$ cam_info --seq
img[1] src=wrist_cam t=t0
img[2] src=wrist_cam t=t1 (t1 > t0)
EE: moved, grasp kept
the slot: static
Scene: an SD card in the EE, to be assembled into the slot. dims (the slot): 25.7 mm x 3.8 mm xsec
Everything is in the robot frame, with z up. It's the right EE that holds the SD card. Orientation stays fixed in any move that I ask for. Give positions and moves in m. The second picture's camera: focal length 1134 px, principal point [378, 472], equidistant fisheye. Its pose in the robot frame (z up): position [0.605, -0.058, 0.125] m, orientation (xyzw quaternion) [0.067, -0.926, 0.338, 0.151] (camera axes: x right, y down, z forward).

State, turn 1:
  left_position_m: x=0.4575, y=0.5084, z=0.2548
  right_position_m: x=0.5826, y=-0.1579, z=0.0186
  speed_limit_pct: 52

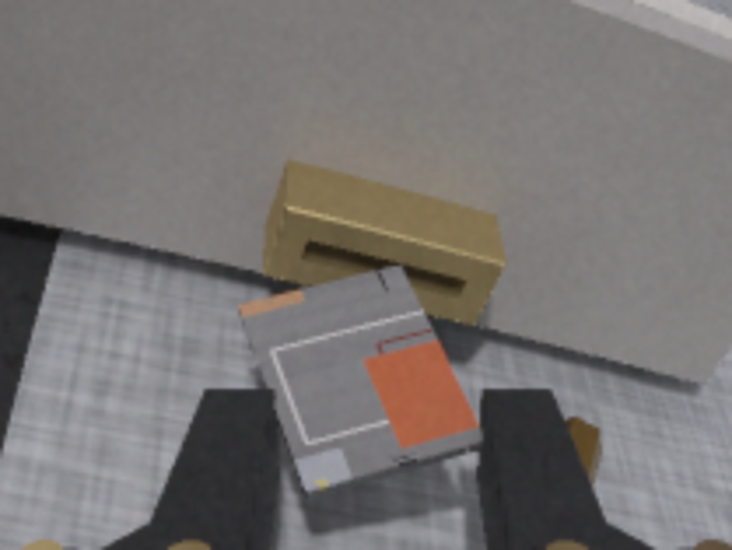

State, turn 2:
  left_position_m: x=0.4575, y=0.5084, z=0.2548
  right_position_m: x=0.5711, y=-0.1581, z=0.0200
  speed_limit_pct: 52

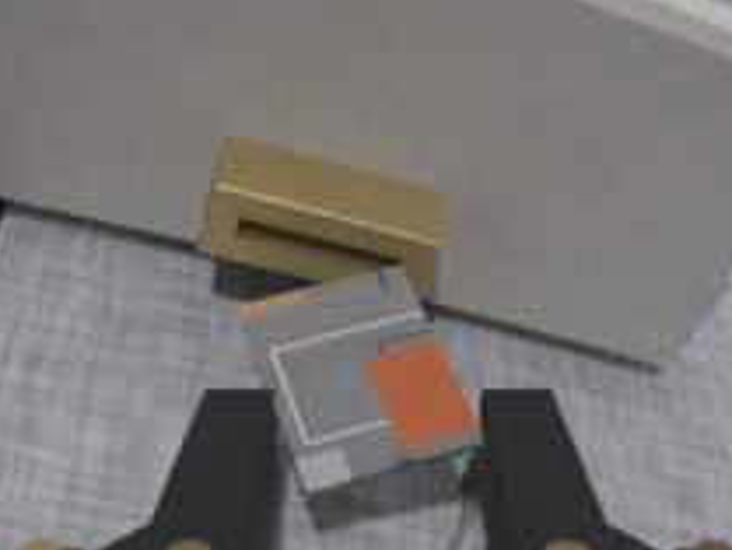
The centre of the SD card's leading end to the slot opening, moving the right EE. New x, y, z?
x=0.5713, y=-0.1699, z=0.0178
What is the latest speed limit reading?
52%
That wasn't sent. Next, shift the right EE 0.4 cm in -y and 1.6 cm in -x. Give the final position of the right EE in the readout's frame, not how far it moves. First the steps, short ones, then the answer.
Now at x=0.5711, y=-0.1581, z=0.0200
Move by x=-0.0160, y=-0.0040, z=0.0000
x: 0.5711 - 0.0160 = 0.5551
y: -0.1581 - 0.0040 = -0.1621
z: 0.0200 + 0.0000 = 0.0200
=> x=0.5551, y=-0.1621, z=0.0200
